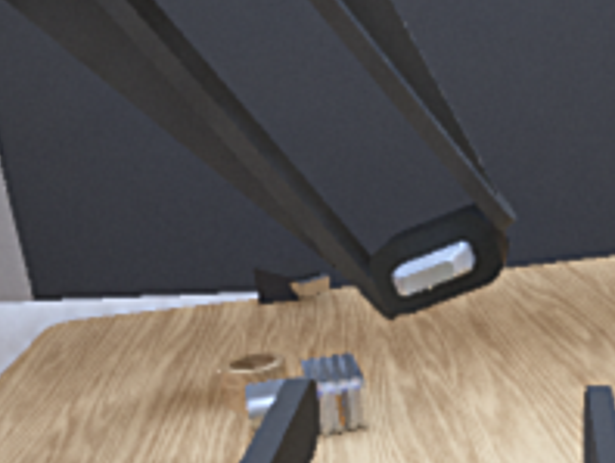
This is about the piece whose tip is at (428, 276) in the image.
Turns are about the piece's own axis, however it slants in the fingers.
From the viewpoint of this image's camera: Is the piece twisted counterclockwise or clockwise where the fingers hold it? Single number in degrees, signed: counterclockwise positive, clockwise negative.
-18
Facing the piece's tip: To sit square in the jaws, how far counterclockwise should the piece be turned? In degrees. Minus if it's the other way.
18
